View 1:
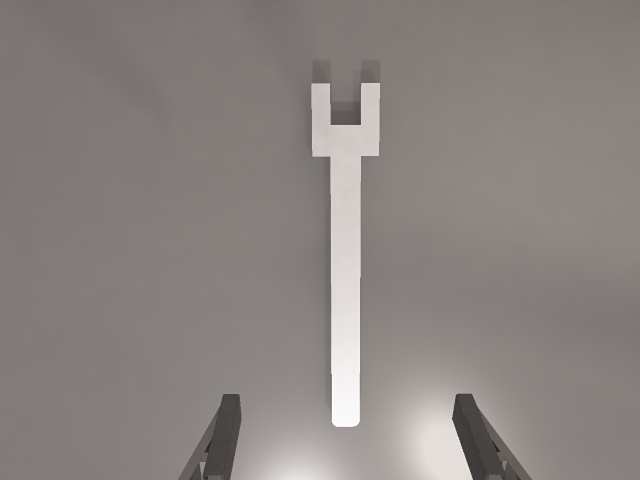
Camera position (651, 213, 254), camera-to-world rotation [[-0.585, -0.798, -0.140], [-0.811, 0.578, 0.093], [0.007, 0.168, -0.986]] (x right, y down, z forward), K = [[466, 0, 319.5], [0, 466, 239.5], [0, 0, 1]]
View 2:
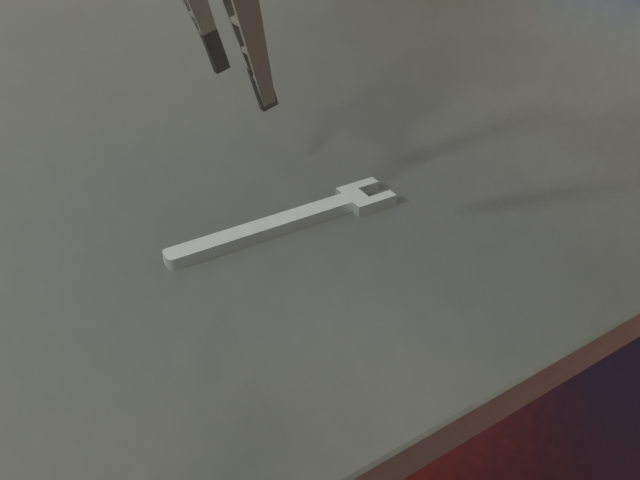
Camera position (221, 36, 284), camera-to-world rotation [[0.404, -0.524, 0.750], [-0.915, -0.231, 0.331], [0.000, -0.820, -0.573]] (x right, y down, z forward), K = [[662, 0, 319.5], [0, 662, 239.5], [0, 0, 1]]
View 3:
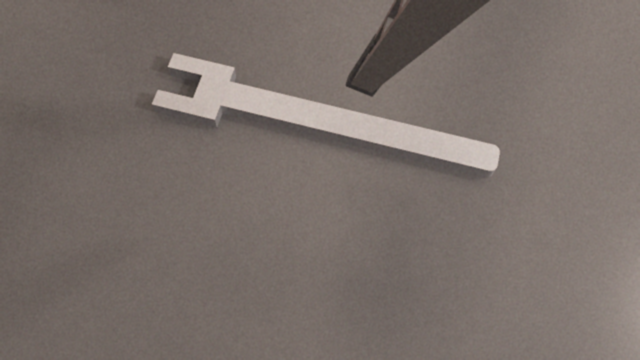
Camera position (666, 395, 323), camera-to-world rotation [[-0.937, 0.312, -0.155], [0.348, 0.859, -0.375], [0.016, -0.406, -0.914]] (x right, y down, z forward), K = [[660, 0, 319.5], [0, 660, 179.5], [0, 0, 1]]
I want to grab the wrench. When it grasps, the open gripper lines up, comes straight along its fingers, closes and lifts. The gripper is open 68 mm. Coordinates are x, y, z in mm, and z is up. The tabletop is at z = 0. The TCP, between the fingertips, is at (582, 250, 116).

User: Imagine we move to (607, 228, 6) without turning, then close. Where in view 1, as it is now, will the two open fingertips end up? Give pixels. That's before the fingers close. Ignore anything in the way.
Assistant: (278, 244) and (404, 244)

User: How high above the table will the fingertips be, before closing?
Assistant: 6 mm

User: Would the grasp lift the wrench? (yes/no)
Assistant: yes
